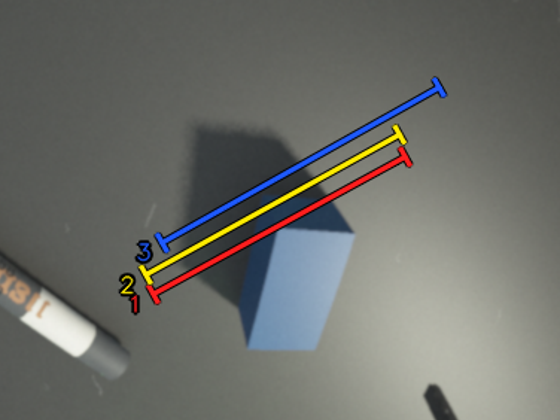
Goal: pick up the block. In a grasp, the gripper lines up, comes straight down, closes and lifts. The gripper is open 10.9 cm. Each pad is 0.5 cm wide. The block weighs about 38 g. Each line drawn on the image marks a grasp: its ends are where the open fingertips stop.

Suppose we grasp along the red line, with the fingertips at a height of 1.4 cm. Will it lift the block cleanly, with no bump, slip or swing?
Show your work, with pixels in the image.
Open fingertips: [153, 294] and [405, 156]
Way in: clear.
The fingers overlap it by 1.2 cm from their tips.
They meet a corner or a slope.
That's too steep for friction to hold.
Answer: No.
